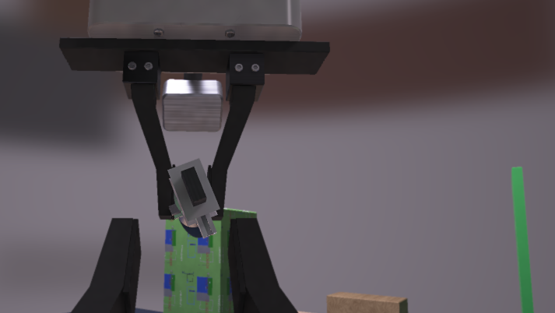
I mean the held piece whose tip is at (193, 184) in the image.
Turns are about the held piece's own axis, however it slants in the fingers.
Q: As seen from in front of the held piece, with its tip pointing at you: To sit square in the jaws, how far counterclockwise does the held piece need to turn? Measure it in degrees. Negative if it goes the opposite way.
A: -22.4
